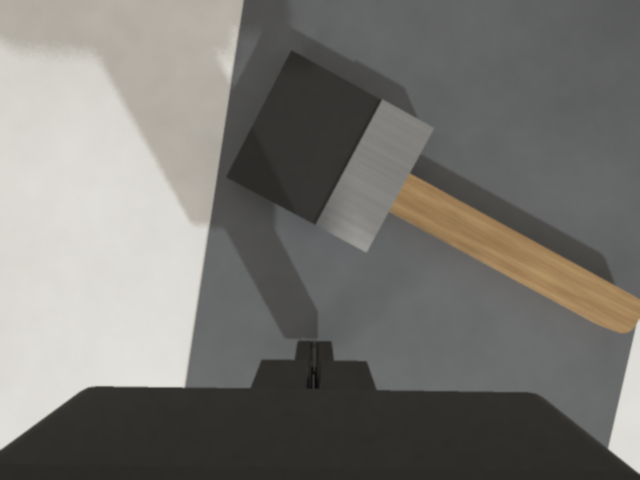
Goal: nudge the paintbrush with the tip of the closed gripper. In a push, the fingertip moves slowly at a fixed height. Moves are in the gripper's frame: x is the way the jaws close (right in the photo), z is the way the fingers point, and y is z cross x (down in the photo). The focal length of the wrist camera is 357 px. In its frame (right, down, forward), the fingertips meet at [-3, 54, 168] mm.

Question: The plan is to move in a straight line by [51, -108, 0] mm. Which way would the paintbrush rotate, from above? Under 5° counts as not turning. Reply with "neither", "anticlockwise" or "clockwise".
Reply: clockwise
